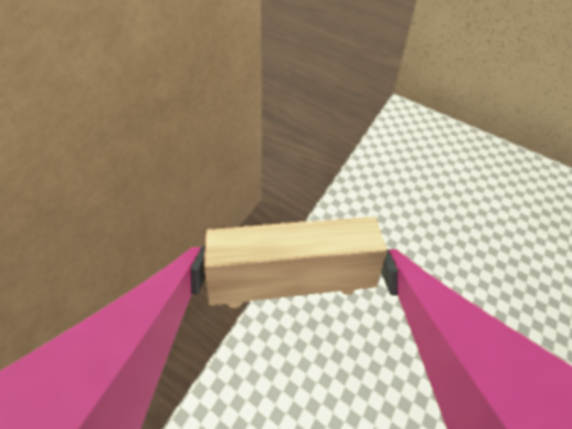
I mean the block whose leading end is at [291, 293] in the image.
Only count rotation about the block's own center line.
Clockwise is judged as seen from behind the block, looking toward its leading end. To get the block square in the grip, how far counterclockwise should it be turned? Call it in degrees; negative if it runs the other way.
-8

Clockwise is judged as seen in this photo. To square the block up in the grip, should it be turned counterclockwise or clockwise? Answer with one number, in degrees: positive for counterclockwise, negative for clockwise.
-8

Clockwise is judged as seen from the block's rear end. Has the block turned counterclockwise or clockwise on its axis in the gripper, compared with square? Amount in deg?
8° counterclockwise

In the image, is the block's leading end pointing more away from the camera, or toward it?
Away
